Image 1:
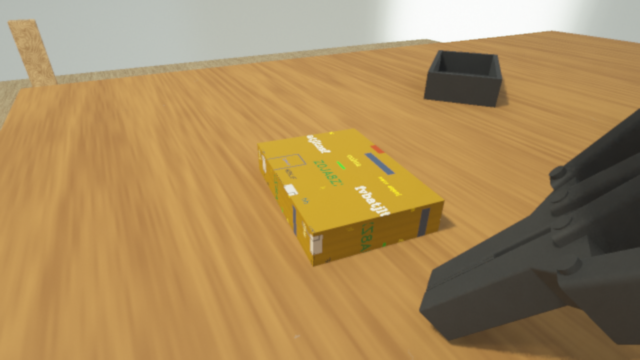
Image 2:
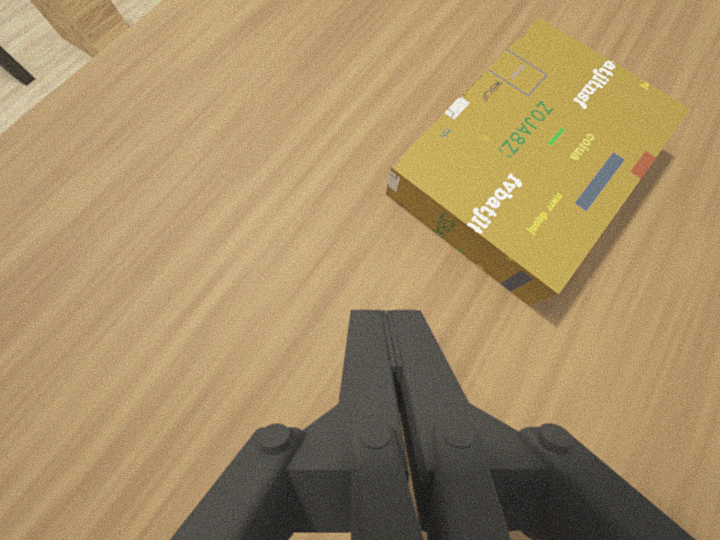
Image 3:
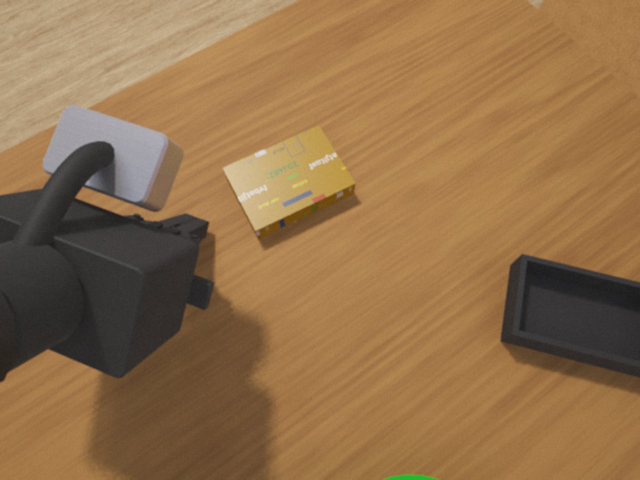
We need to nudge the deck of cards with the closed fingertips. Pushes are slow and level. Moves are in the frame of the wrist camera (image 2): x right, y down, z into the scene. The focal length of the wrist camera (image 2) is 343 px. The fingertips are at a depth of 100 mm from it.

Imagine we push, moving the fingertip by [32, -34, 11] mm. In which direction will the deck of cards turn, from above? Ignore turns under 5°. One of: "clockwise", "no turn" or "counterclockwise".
no turn
